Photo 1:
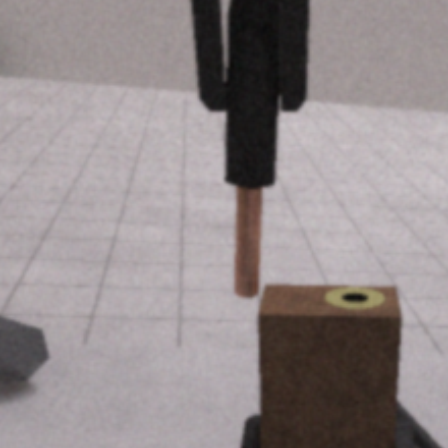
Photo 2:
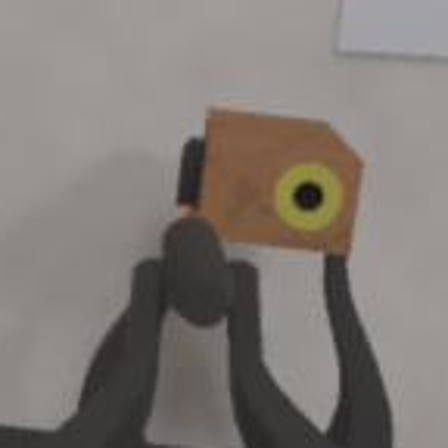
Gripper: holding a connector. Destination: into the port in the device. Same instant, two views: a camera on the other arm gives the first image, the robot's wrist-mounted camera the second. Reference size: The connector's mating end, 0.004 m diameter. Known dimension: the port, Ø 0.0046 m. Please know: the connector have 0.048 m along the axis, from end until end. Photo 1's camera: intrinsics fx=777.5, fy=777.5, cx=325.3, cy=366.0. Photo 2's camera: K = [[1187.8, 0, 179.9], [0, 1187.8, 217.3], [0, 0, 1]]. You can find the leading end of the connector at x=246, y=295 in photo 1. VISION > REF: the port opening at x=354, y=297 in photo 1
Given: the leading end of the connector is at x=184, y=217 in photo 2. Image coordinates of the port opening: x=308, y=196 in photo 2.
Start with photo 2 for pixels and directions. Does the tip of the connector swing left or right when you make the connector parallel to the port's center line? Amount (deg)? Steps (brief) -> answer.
Tip at x=184, y=217
30 mm back along its center line: x=195, y=266
If it were straight, that would be at x=180, y=265
The difference has a component of 15.4 px right
At about 8.4 px/mm, that's 15.4 / 8.4 = 1.8 mm
Its back end leans asin(1.8 / 30) = 3° that way, so its tip points left
=> 3 degrees right
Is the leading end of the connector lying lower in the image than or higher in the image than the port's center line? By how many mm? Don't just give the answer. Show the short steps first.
Tip at x=184, y=217, port at x=308, y=196
Gap along the axis ≈ 1.9 mm
Pushed straight in, it lands at x=185, y=215
Its miss has a component of 19.0 px down in the image
Scale that way ≈ 6.79 px/mm
Offset = 19.0 / 6.79 = 2.8 mm
=> 2.8 mm lower
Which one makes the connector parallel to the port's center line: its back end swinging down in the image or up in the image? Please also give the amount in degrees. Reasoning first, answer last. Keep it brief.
Tip at x=184, y=217
30 mm back along its center line: x=195, y=266
If it were straight, that would be at x=180, y=265
The difference has a component of 1.0 px down in the image
At about 8.19 px/mm, that's 1.0 / 8.19 = 0.1 mm
Its back end leans asin(0.1 / 30) = 0° that way
=> 0 degrees
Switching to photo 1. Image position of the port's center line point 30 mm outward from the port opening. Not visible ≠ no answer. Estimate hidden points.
x=361, y=108
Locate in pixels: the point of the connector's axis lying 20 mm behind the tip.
x=250, y=168
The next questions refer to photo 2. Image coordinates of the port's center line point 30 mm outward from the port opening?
x=329, y=239
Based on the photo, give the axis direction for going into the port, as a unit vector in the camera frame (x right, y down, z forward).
[0.02, -0.19, 0.98]
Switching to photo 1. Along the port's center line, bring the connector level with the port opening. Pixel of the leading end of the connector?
x=246, y=306
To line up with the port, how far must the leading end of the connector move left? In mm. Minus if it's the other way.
-17.6
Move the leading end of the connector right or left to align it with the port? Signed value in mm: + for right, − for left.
+17.6
